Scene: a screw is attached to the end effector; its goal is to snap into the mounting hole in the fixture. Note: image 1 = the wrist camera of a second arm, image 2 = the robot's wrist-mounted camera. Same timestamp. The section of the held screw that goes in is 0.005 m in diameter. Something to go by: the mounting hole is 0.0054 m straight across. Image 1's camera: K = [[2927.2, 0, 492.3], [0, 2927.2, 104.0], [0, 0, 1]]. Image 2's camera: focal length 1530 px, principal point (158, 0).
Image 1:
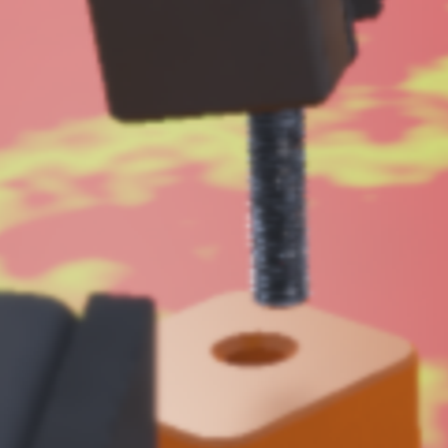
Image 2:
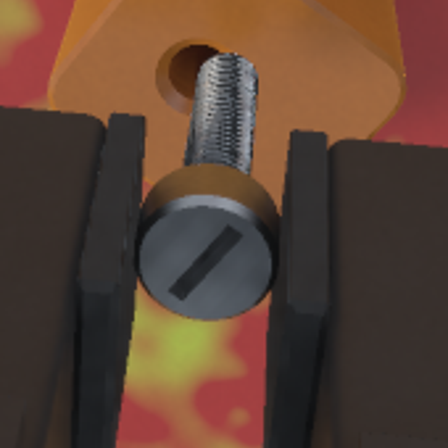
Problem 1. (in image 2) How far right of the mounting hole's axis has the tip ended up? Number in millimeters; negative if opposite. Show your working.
Tip at (228, 78), mounting hole at (198, 78)
Gap along the axis ≈ 5.6 mm
Pushed straight in, it lands at (230, 49)
Its miss has a component of 28.6 px right
Scale that way ≈ 11.85 px/mm
Offset = 28.6 / 11.85 = 2.4 mm
Answer: +2.4
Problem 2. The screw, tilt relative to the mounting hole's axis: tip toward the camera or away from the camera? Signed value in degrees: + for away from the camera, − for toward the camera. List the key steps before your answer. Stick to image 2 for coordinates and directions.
If it were straight, the screw would be seen about 26° from end-on
It's seen about 26° from end-on
Its rear end leans 26 - 26 = 0°
Answer: 0
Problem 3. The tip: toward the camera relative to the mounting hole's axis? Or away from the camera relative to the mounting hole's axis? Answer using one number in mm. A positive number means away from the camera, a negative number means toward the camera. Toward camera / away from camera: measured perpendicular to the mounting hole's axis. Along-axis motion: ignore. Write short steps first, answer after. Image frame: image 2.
Image 2: tip at (228, 78), mounting hole at (198, 78)
Image 1: tip at (281, 299), mounting hole at (254, 349)
Let g be the gap along the axis, d the offset away from image 2's camera, and s the offset to the right in image 2
s ≈ 2.4 mm
In image 2 it looks -0.2 mm out along the axis: 0.44 g + 0.9 d - 0.02 s = -0.2
In image 1 it looks 3.9 mm out along the axis: 0.92 g + 0.09 d - 0.39 s = 3.9
Solving: g = 5.5 mm, d = -2.9 mm
Answer: -2.9
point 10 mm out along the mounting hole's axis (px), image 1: (249, 237)
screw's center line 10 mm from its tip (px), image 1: (277, 183)
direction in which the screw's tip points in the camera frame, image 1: [0.01, 0.95, 0.31]
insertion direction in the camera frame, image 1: [0.01, 0.95, 0.32]
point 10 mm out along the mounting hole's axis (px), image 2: (191, 133)
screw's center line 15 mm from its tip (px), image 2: (216, 169)
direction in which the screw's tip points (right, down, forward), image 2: [0.10, -0.38, 0.92]
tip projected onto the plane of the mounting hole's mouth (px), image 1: (283, 362)
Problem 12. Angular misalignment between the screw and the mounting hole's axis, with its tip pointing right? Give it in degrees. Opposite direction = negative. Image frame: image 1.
-1
